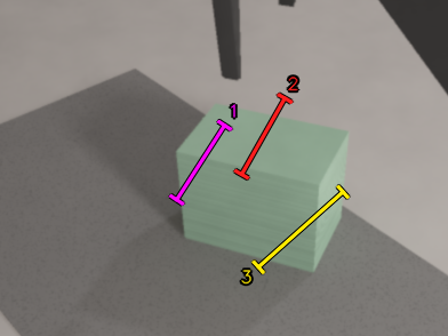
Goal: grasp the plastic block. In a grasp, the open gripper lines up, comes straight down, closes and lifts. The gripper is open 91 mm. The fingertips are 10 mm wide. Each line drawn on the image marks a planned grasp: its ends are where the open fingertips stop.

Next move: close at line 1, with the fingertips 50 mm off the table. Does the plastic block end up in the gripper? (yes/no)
yes
